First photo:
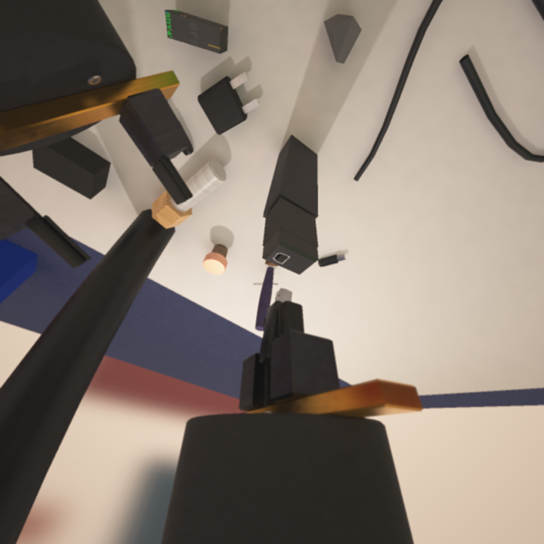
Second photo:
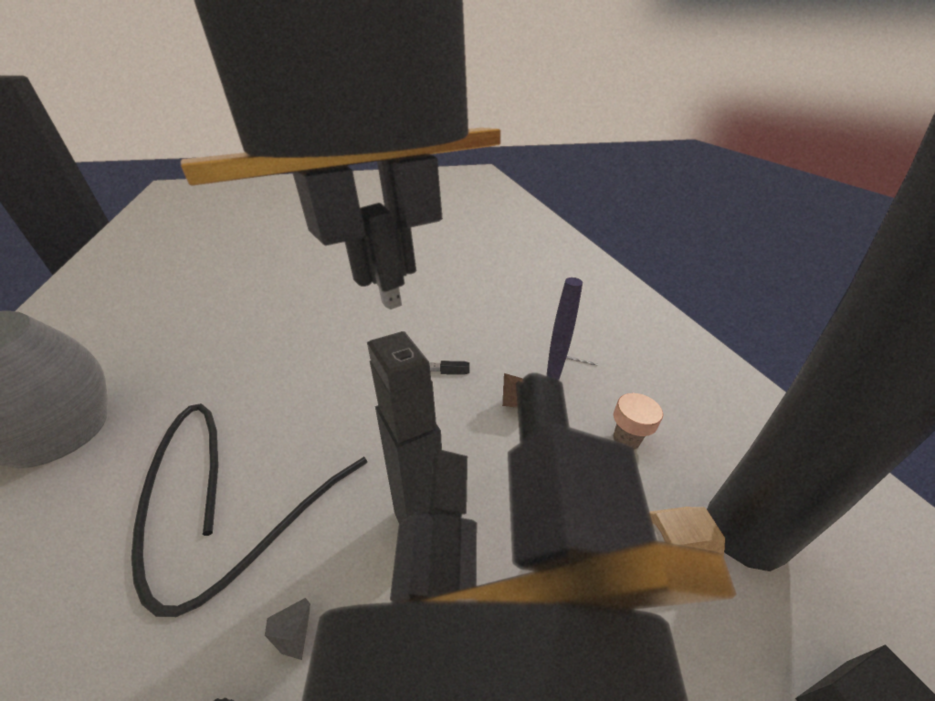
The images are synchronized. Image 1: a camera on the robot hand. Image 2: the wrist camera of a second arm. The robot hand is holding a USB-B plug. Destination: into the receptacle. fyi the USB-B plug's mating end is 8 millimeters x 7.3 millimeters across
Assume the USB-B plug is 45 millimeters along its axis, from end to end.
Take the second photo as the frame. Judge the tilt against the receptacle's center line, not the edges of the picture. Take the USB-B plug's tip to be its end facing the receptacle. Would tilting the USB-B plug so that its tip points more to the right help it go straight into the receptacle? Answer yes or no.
no

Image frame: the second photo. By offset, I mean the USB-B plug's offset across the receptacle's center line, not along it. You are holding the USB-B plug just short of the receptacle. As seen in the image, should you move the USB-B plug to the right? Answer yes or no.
Yes

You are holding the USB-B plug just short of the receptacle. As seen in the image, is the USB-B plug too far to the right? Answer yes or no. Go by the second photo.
No

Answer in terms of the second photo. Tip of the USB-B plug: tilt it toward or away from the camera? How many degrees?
Toward, 10°

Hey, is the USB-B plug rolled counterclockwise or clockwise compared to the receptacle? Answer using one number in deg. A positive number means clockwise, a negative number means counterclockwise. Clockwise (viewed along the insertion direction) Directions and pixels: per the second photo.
-3
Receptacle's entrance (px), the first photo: (280, 258)
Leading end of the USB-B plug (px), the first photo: (283, 292)
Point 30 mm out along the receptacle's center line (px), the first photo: (279, 295)
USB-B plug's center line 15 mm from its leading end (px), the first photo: (280, 312)
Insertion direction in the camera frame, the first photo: [0.05, -0.79, 0.61]
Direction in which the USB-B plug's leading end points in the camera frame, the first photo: [0.14, -0.67, 0.73]
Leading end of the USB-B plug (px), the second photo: (393, 303)
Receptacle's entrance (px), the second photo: (403, 354)
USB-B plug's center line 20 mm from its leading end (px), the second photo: (385, 266)
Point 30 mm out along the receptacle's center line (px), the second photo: (396, 300)
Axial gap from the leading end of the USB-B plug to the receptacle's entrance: 27 mm
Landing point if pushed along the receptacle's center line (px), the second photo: (400, 353)
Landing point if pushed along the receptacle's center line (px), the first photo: (284, 258)

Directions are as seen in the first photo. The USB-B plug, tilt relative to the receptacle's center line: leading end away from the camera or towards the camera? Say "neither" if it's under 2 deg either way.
Away

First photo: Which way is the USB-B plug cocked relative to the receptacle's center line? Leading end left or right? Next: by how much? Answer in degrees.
5 deg right

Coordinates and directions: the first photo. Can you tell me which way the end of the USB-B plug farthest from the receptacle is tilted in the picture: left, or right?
Left
